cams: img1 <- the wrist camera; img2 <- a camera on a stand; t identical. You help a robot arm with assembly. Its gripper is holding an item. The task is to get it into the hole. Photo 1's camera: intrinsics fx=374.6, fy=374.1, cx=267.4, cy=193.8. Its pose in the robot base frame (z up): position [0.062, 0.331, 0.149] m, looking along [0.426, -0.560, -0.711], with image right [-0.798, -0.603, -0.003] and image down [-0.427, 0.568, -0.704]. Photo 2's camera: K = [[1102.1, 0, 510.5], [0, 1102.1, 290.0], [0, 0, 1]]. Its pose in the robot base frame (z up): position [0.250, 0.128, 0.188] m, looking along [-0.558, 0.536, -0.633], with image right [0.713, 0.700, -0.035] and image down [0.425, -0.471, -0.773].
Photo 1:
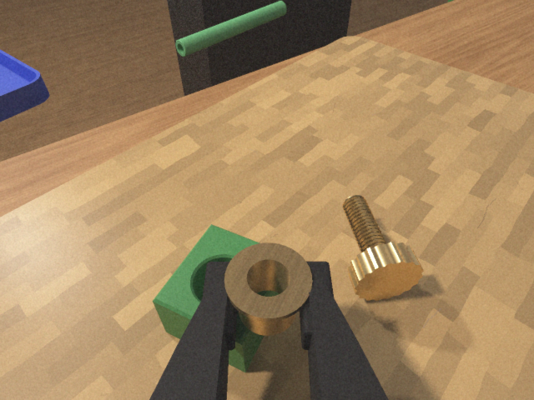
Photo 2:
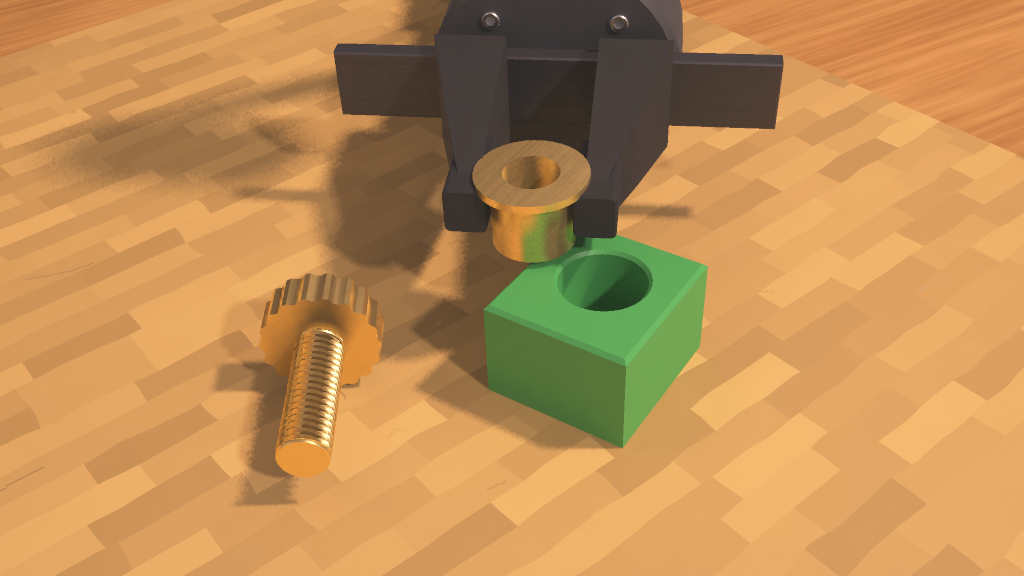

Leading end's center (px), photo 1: (267, 307)
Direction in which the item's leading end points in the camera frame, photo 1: [-0.01, 0.72, 0.70]
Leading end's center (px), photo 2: (534, 236)
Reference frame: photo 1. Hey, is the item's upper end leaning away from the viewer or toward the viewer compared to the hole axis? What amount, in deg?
1° away
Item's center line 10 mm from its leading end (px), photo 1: (268, 292)
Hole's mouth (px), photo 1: (221, 279)
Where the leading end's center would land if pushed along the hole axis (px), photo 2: (534, 243)
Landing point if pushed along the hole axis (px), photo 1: (267, 310)
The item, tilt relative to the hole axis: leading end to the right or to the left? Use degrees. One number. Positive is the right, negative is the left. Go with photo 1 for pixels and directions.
-1
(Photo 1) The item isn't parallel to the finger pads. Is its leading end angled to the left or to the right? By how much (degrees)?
1° left
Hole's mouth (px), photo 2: (602, 279)
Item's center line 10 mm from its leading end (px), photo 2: (532, 202)
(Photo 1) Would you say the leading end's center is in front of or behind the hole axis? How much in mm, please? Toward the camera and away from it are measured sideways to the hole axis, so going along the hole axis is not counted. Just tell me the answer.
14.6 mm in front
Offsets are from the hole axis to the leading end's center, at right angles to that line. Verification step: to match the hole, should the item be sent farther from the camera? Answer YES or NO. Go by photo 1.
YES
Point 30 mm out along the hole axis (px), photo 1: (212, 228)
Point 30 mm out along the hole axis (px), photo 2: (605, 170)
